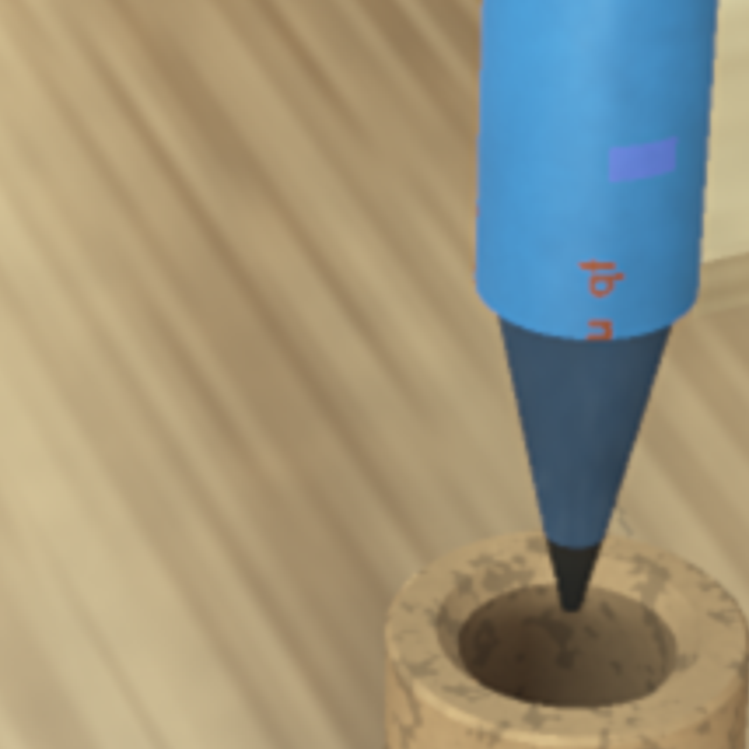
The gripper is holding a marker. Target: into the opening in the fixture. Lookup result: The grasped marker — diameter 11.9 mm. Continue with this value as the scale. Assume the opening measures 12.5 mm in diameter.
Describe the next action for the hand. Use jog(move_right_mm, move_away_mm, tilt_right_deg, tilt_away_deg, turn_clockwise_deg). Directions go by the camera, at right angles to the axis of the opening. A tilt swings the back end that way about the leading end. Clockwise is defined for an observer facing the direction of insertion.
jog(-0.1, -0.2, 0, 0, 0)
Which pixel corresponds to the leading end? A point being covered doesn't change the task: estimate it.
(571,606)
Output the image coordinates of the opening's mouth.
(568,628)
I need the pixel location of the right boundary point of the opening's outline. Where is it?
(679,633)
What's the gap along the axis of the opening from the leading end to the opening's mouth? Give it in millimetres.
1 mm
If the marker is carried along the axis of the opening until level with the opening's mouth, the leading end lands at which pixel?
(570,626)
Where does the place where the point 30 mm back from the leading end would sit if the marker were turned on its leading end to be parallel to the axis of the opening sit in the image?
(591,128)
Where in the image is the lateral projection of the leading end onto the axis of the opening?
(569,608)
